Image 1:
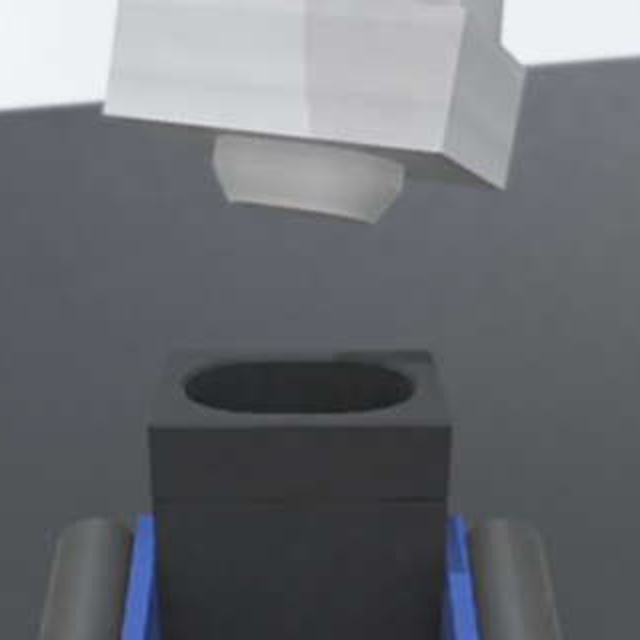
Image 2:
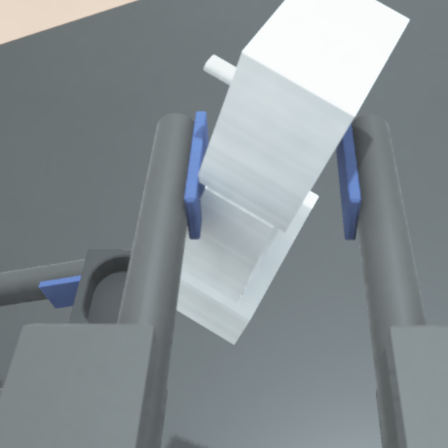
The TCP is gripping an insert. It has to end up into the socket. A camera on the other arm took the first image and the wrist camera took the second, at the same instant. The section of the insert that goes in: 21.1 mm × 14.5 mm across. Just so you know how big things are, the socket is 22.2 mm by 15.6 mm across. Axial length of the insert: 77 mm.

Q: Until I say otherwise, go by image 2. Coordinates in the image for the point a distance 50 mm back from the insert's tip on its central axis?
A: x=280, y=141
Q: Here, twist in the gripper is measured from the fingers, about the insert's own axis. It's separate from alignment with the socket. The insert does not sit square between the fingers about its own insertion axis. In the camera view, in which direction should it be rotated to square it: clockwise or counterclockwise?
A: Counterclockwise
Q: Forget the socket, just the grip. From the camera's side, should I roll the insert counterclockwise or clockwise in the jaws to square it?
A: counterclockwise
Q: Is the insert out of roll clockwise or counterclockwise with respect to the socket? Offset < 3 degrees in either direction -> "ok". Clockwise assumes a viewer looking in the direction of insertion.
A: clockwise
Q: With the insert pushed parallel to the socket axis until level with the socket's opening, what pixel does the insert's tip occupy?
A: x=221, y=290
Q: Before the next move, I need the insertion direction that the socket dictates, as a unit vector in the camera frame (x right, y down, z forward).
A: [0.00, 0.74, 0.67]
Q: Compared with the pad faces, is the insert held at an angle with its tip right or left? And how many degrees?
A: left, 17 degrees
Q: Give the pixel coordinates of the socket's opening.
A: x=117, y=289
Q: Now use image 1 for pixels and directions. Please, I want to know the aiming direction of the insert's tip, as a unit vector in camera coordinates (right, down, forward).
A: [-0.16, 0.97, 0.20]
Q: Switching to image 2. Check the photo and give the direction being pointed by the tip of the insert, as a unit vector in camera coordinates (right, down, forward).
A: [-0.29, 0.59, 0.75]
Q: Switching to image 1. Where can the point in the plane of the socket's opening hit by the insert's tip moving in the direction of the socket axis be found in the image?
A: x=300, y=304
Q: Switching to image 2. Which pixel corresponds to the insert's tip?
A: x=219, y=265
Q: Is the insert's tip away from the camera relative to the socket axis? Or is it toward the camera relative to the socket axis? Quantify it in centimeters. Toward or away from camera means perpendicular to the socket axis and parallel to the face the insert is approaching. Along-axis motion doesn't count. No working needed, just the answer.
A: toward, 0.66 cm
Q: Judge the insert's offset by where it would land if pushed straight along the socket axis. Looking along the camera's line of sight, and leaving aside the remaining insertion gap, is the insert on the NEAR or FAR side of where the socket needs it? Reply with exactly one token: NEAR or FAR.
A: NEAR
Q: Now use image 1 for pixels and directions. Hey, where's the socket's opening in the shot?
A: x=299, y=383
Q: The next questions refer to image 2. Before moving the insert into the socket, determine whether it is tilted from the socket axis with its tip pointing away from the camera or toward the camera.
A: away
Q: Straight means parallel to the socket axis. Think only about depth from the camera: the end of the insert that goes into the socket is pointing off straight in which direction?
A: Away from the camera
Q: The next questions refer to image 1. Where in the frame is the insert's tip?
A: x=300, y=213
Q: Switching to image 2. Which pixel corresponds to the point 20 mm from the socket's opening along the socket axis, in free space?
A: x=104, y=238
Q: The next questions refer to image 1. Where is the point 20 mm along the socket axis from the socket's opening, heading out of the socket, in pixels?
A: x=299, y=167
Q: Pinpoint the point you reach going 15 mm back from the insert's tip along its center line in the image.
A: x=322, y=69
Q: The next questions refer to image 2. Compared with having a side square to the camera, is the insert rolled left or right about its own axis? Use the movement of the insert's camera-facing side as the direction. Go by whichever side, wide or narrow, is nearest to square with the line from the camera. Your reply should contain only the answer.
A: left
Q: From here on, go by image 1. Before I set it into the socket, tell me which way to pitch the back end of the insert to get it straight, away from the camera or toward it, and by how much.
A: Toward the camera by 17°
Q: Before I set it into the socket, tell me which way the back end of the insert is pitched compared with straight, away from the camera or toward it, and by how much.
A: Away from the camera by 17°
